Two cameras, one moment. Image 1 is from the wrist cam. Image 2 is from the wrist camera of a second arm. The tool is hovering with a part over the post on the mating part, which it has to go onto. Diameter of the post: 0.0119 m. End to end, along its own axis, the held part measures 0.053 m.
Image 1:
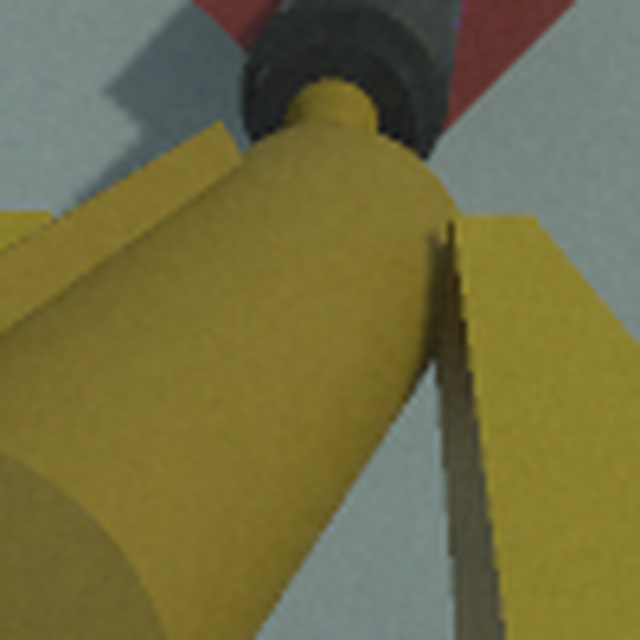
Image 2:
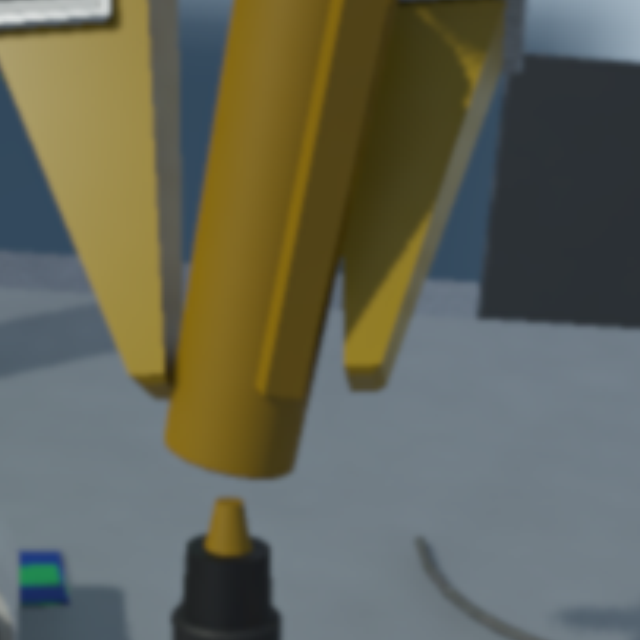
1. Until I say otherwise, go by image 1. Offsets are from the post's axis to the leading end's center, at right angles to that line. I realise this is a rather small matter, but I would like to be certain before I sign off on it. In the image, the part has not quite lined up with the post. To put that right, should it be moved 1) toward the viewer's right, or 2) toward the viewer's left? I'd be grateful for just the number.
2
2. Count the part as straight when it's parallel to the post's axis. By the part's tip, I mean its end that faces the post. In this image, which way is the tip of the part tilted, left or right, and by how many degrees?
Right, 10 degrees
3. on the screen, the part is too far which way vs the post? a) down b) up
a
